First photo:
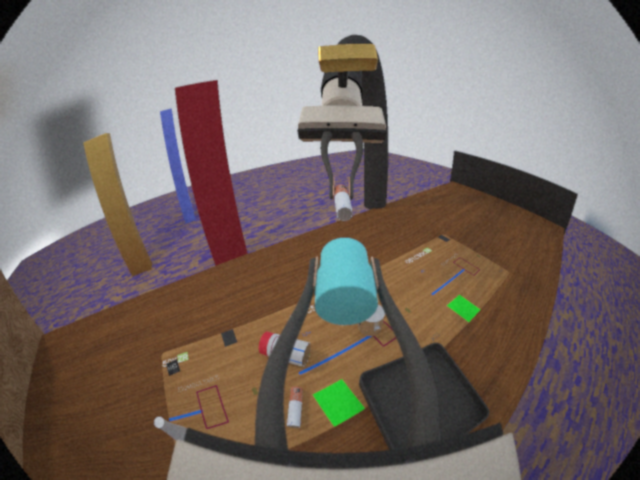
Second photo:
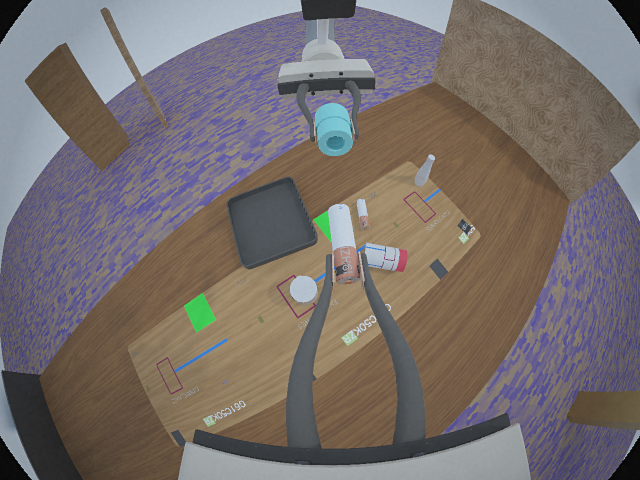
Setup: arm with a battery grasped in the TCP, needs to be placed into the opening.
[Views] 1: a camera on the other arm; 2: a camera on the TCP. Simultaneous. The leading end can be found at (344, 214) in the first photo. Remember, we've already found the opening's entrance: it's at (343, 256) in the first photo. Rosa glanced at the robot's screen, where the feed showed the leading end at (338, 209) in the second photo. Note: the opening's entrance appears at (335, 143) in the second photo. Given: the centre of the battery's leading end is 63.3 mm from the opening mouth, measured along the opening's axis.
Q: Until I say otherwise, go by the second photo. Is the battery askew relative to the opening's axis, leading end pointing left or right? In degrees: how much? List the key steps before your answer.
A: Leading end at (338, 209)
50 mm back along its center line: (348, 280)
If it were straight, that would be at (345, 281)
The difference has a component of 3.6 px right
At about 1.72 px/mm, that's 3.6 / 1.72 = 2.1 mm
Its rear end leans asin(2.1 / 50) = 2° that way, so its leading end points left
=> 2° left
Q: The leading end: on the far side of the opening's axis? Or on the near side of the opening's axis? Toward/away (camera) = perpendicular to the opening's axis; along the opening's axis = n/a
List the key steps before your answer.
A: The second photo: leading end at (338, 209), opening at (335, 143)
The first photo: leading end at (344, 214), opening at (343, 256)
Let g be the gap along the axis, d the offset away from the second photo's camera, and s the offset to the right in the second photo
s ≈ -3.5 mm
In the second photo it looks 43.8 mm out along the axis: 0.65 g + 0.76 d + 0.01 s = 43.8
In the first photo it looks 36.5 mm out along the axis: 0.63 g - 0.77 d + 0.12 s = 36.5
Solving: g = 63.1 mm, d = 3.7 mm
=> far side
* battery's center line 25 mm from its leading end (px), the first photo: (342, 201)
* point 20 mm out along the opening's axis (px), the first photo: (342, 238)
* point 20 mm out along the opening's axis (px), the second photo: (337, 160)
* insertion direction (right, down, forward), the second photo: [-0.04, -0.89, 0.45]
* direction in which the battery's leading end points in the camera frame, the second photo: [-0.08, -0.88, 0.47]
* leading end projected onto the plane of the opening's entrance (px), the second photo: (331, 147)
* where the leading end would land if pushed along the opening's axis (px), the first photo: (348, 261)
